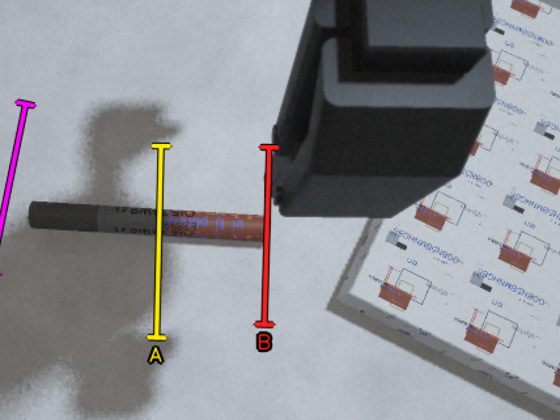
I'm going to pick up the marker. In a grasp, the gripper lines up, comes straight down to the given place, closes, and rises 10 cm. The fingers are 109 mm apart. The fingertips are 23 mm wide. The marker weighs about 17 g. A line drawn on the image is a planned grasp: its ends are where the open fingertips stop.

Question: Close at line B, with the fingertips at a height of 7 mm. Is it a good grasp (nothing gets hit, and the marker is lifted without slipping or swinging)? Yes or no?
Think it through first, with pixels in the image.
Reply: Open fingertips: [264, 324] and [269, 147]
Way in: clear.
The fingers overlap it by 9 mm from their tips.
Width at the pads: 15 mm
Once gripped, the pads press on it head-on.
Weight: about 17 g
Center of mass: [149, 221], 66 mm horizontally from the middle of where it's gripped
The pads can hold that.
Answer: Yes
